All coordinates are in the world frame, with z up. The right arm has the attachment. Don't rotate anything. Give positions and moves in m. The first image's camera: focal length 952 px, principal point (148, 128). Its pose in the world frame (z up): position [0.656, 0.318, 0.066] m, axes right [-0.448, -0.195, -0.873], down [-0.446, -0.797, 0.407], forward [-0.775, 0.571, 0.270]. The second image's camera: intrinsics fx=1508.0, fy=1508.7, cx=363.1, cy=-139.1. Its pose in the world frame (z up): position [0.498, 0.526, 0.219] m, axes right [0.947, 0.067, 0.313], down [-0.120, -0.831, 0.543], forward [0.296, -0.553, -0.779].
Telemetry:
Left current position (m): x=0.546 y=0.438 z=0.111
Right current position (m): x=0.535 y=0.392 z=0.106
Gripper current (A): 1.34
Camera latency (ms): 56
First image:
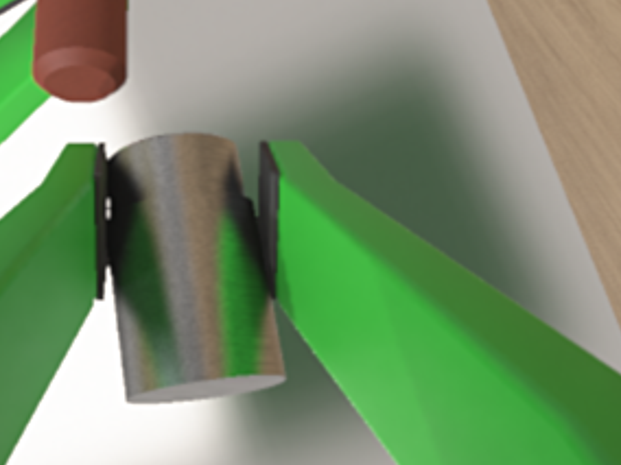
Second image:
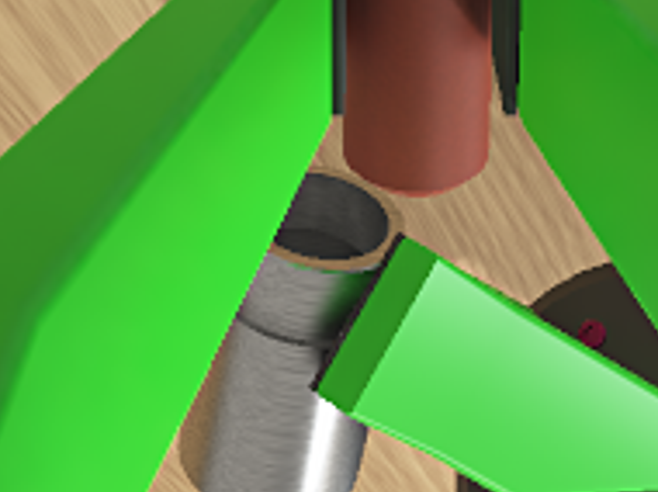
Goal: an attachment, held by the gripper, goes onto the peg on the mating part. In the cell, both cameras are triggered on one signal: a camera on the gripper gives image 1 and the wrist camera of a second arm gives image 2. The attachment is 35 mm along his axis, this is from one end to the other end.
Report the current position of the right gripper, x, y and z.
x=0.535 y=0.392 z=0.106

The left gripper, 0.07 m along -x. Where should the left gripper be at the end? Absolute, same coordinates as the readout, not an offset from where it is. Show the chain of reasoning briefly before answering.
Now at x=0.546 y=0.438 z=0.111
Move by x=-0.070 y=0.000 z=0.000
x: 0.546 - 0.070 = 0.476
y: 0.438 + 0.000 = 0.438
z: 0.111 + 0.000 = 0.111
=> x=0.476 y=0.438 z=0.111

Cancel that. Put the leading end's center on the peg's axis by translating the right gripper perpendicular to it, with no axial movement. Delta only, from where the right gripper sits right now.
x=0.007 y=0.003 z=0.012
